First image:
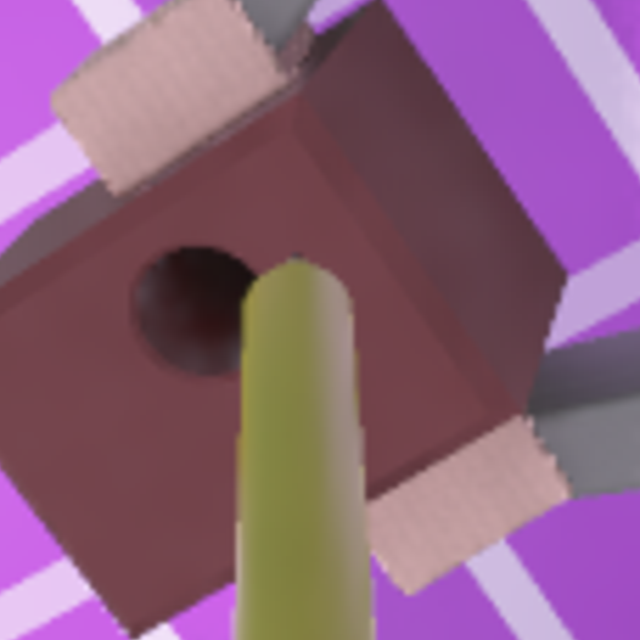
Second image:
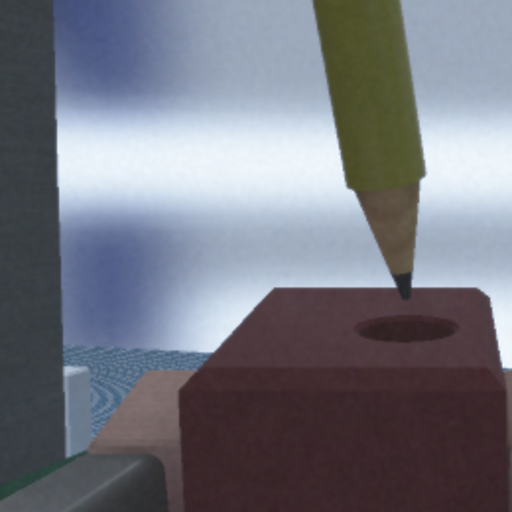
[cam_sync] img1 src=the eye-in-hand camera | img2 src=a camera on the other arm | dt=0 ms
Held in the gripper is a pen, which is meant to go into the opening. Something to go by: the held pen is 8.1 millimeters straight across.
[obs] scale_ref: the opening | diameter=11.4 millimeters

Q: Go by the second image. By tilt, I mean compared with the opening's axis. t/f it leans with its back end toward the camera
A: true
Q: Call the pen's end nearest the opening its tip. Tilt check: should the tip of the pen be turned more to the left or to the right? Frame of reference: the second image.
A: left
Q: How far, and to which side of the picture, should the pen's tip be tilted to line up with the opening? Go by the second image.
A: 8° to the left
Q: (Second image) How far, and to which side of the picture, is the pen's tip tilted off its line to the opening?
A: 8° to the right
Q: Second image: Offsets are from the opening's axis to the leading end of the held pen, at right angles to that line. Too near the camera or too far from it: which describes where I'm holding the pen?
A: Too near the camera.
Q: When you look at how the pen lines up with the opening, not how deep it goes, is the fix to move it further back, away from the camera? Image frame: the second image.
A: Yes
